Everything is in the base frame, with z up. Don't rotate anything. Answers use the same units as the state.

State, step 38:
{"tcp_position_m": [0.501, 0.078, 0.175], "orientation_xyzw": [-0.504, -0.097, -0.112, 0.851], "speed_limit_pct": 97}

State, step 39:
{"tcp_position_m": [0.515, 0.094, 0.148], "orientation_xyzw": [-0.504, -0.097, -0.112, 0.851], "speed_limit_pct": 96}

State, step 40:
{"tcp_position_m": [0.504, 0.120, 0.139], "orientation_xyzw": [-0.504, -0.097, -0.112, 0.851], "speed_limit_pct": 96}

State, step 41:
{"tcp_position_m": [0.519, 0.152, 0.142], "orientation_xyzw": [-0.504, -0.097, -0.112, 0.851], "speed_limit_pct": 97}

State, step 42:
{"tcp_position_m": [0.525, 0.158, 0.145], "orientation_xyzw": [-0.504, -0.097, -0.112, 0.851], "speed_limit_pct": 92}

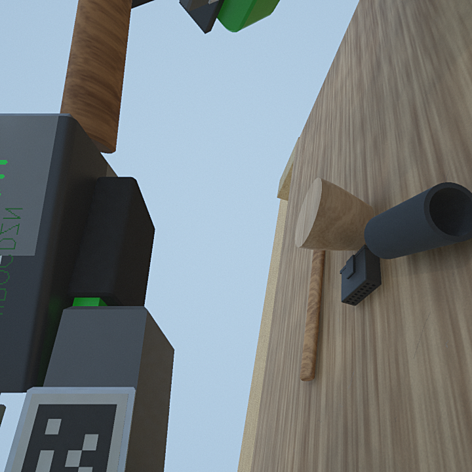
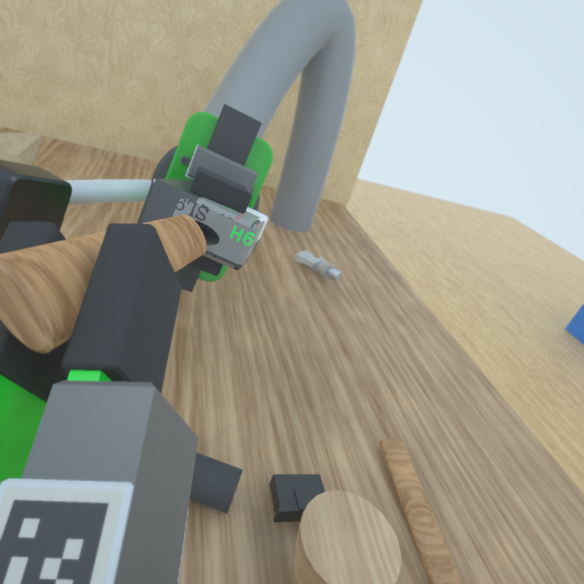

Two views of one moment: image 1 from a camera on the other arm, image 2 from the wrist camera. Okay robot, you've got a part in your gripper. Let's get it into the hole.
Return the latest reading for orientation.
[-0.504, -0.097, -0.112, 0.851]
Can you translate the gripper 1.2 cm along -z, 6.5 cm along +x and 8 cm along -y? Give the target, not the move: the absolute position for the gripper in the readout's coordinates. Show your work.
Now at [0.525, 0.158, 0.145]
Move by [0.065, -0.080, -0.012]
x: 0.525 + 0.065 = 0.590
y: 0.158 - 0.080 = 0.078
z: 0.145 - 0.012 = 0.133
Answer: [0.590, 0.078, 0.133]
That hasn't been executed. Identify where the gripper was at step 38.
[0.501, 0.078, 0.175]
